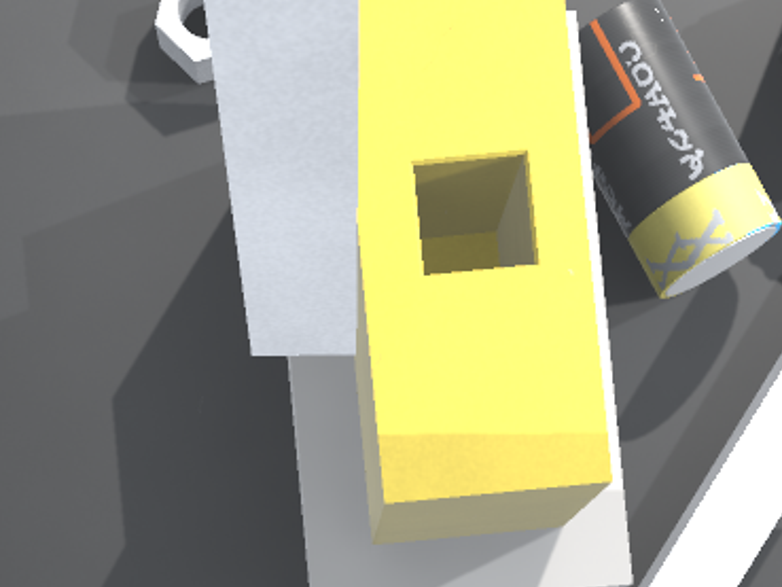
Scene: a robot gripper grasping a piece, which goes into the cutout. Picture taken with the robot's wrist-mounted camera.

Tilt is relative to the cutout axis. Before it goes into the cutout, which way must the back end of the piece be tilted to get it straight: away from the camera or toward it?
The back end must be tilted 11.7° toward the camera.
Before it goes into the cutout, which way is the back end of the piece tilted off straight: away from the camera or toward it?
The back end is tilted 11.7° away from the camera.
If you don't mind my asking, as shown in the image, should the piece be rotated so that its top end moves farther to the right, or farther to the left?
Its top end should move 3.5° farther to the right.
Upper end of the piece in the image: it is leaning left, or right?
left
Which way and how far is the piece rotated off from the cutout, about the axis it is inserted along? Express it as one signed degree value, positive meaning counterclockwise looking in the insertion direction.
-5.4°
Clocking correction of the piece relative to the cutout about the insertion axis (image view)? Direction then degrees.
CCW 5.4 deg
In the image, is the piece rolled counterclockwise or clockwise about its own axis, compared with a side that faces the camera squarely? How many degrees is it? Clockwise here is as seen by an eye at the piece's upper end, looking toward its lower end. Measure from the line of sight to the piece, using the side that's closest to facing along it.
clockwise, 3.3°
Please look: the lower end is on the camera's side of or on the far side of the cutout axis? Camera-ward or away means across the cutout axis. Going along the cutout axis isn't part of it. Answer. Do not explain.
camera's side
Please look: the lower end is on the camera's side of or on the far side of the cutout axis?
camera's side
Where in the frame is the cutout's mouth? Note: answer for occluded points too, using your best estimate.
(474, 213)
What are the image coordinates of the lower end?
(304, 307)
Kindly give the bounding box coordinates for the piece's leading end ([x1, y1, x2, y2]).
[251, 260, 356, 356]
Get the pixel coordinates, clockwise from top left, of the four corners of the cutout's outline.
(413, 164), (524, 153), (535, 263), (423, 274)
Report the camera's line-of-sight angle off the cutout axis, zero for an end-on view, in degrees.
20.8°
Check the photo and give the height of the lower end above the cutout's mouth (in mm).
12.4 mm
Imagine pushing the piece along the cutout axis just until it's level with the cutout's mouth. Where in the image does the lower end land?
(304, 333)
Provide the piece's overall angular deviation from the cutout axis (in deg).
12.2°
